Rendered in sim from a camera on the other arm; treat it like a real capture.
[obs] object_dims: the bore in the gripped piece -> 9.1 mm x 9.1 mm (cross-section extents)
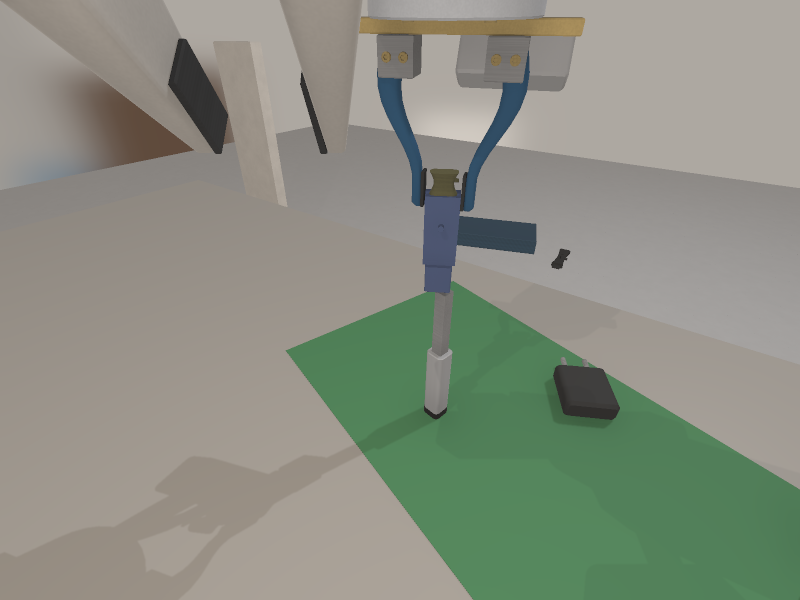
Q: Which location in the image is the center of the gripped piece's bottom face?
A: [437, 285]
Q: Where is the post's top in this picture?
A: [444, 291]
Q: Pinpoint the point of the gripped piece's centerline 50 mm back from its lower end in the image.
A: [441, 214]
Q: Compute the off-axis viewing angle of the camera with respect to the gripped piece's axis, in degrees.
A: 55°
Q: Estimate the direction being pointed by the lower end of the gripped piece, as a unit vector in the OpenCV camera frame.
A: [0.01, 0.79, 0.61]
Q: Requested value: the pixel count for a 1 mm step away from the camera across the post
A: 0.8
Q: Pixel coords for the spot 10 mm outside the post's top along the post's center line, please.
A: [445, 278]
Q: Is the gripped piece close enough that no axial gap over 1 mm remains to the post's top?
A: No
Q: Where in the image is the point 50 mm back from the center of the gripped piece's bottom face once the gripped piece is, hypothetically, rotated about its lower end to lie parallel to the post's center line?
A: [442, 212]
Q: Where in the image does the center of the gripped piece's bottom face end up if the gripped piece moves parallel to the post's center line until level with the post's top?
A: [437, 289]
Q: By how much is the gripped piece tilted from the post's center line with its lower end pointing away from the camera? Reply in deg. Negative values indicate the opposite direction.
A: +4
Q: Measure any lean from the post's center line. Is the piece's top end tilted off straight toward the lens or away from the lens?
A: Toward the lens, 4 degrees.
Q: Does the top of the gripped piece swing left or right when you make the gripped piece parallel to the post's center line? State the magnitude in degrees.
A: 0°
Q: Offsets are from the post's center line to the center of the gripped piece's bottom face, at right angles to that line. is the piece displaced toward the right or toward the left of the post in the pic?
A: toward the left
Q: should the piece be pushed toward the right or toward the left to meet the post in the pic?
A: toward the right
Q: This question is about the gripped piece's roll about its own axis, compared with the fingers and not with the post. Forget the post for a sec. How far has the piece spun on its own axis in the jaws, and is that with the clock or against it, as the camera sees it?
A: 10 degrees against the clock
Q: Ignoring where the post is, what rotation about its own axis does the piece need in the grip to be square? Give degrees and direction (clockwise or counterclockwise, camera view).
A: 10° clockwise
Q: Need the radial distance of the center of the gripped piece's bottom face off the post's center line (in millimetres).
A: 5.1 mm
